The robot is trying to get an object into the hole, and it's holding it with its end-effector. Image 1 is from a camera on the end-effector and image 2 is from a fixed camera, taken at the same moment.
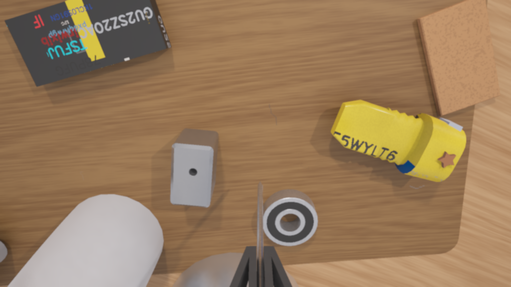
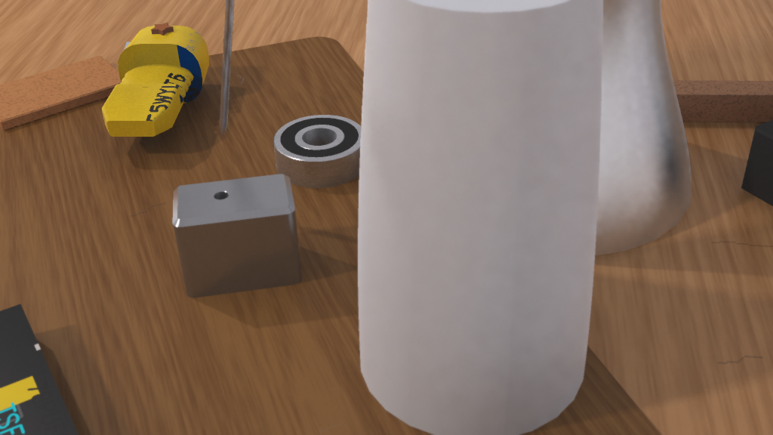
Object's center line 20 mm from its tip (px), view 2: (225, 83)
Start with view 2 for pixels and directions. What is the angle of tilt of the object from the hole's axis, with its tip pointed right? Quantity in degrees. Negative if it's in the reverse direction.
-10
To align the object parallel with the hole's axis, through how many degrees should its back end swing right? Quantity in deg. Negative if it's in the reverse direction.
-10
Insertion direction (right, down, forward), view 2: [0.03, 0.82, 0.58]
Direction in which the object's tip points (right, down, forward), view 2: [-0.14, 0.83, 0.54]
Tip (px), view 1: (260, 181)
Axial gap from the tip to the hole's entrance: 0 mm
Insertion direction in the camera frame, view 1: [0.00, -0.33, 0.94]
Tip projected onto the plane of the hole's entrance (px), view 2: (222, 136)
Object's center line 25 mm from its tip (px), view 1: (260, 211)
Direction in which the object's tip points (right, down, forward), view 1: [0.01, -0.49, 0.87]
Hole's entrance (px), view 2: (221, 195)
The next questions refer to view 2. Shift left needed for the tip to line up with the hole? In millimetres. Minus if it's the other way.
3
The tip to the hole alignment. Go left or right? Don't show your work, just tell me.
Left
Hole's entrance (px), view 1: (193, 172)
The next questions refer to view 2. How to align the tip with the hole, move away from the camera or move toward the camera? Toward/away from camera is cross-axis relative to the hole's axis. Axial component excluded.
Toward
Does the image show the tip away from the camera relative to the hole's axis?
Yes
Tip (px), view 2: (222, 135)
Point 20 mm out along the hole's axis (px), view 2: (212, 139)
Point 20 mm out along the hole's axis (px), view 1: (186, 188)
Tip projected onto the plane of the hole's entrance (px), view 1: (260, 181)
